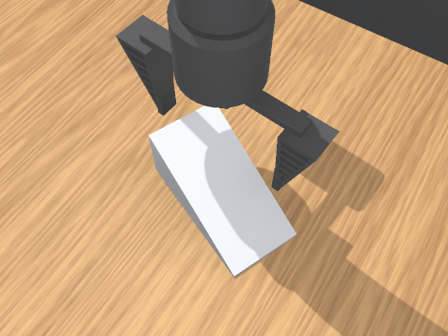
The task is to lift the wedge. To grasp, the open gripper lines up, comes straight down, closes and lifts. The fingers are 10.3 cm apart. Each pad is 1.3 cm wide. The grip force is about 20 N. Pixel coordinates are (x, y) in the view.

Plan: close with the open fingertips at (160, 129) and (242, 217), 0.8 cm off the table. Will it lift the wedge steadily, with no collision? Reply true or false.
false
